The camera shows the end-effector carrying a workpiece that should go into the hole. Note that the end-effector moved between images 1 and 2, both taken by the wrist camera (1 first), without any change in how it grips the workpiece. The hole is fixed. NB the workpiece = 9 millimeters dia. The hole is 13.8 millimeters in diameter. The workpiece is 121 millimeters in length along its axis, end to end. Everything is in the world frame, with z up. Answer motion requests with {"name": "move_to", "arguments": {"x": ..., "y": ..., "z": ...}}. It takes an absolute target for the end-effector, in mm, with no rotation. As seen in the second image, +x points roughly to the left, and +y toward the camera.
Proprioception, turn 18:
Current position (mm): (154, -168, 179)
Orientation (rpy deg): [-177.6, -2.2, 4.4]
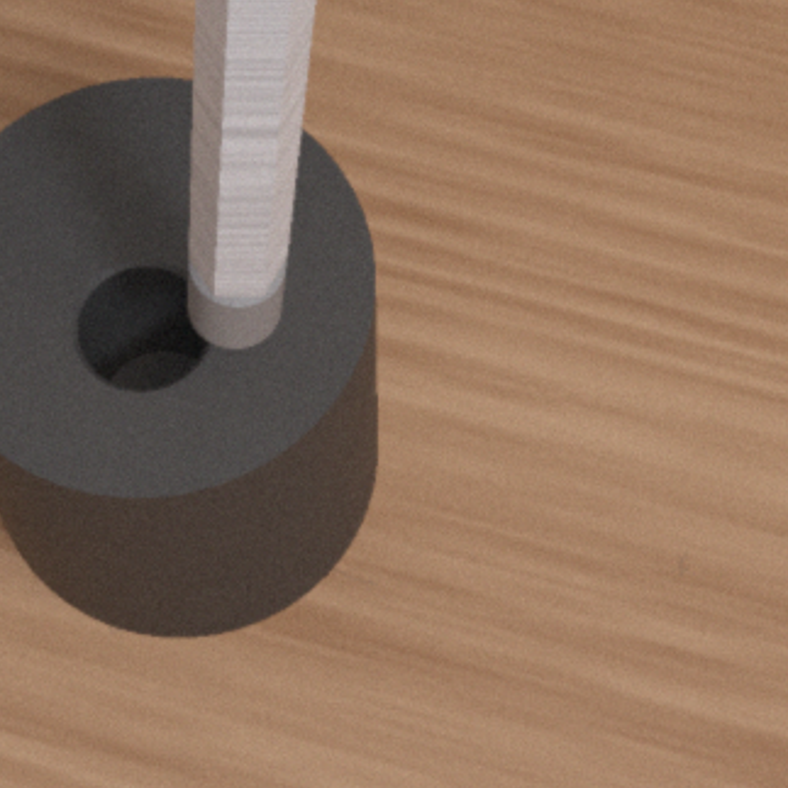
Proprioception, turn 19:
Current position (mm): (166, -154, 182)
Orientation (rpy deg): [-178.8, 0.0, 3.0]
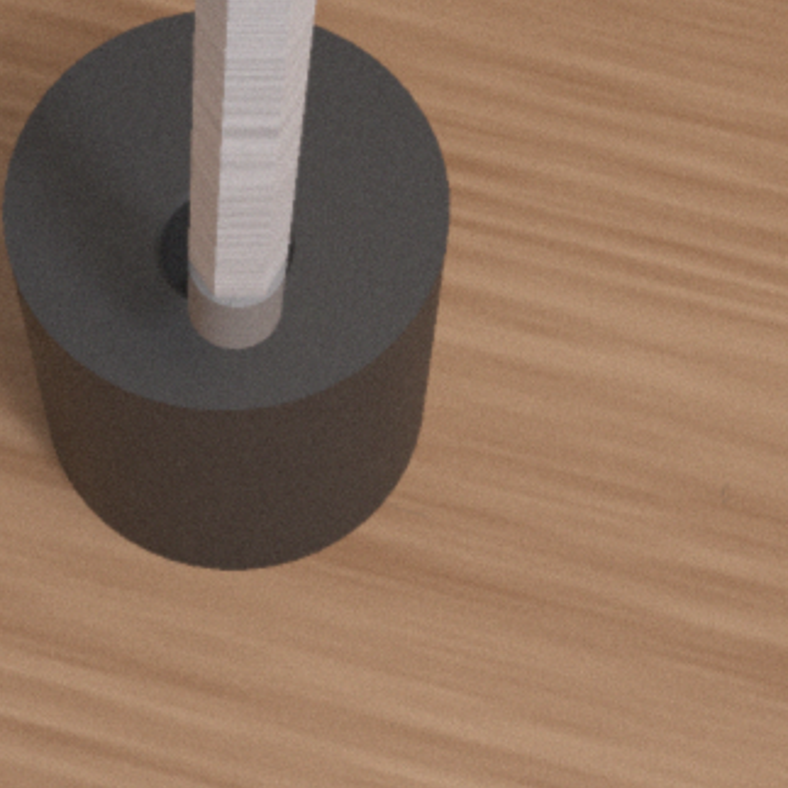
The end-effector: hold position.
{"name": "move_to", "arguments": {"x": 166, "y": -154, "z": 182}}

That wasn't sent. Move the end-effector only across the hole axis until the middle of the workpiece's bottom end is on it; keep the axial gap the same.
{"name": "move_to", "arguments": {"x": 168, "y": -171, "z": 182}}
